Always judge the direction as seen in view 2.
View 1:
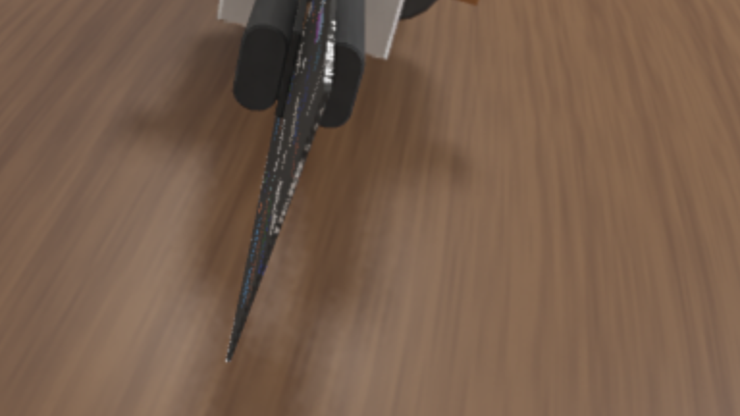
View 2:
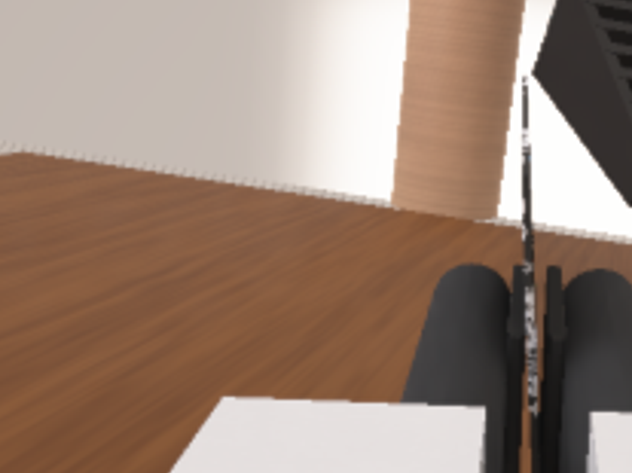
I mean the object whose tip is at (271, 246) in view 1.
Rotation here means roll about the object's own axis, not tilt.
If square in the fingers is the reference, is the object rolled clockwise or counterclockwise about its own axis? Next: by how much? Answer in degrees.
4 degrees counterclockwise
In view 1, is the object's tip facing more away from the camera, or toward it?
Toward
